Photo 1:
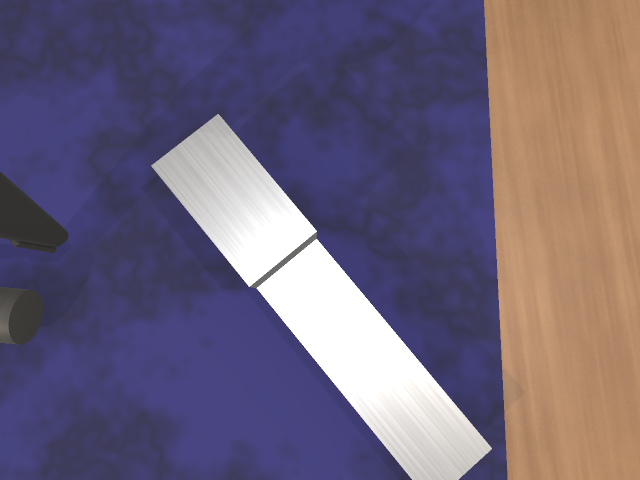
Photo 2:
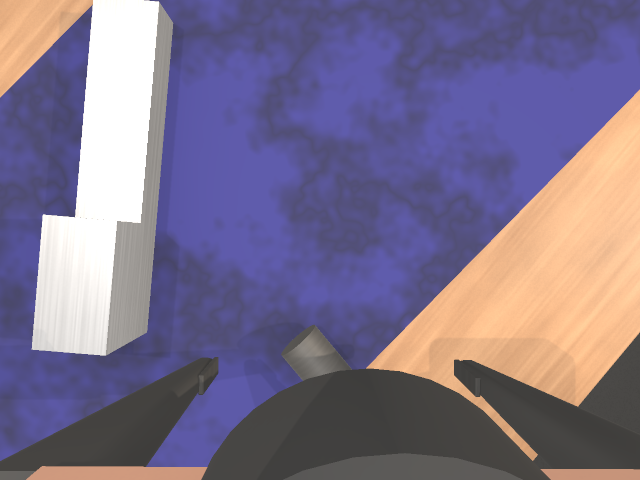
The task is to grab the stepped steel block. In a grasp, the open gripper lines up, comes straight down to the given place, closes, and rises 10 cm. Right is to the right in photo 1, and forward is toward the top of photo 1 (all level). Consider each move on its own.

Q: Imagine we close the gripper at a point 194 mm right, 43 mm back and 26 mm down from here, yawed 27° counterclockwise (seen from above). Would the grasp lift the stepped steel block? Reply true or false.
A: false

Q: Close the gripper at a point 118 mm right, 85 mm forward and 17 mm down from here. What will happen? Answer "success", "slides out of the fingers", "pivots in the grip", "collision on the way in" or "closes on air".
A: pivots in the grip

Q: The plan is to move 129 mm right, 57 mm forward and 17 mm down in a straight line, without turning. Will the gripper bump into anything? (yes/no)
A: yes

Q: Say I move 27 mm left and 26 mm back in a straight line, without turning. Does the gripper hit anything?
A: No

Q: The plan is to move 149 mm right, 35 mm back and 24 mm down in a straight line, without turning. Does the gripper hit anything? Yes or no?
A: Yes

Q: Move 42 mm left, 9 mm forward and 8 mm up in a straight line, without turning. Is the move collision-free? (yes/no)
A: yes
